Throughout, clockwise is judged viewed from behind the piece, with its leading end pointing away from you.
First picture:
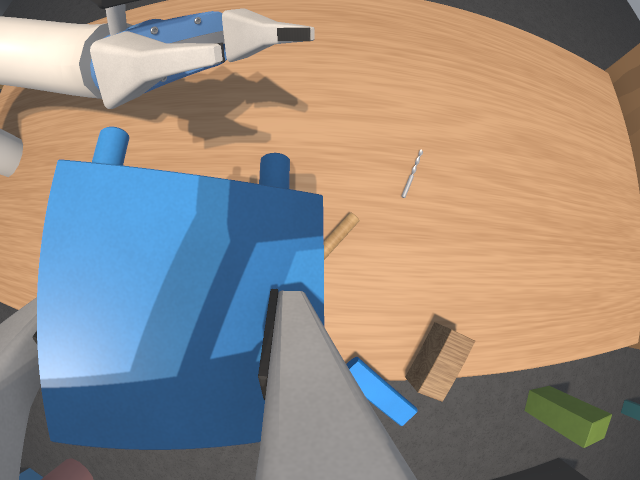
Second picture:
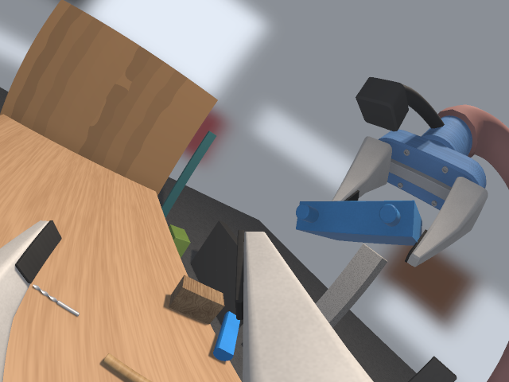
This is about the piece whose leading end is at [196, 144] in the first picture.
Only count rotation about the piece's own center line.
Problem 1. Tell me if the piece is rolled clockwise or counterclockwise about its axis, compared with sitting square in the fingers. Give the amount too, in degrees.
Clockwise, 28 degrees
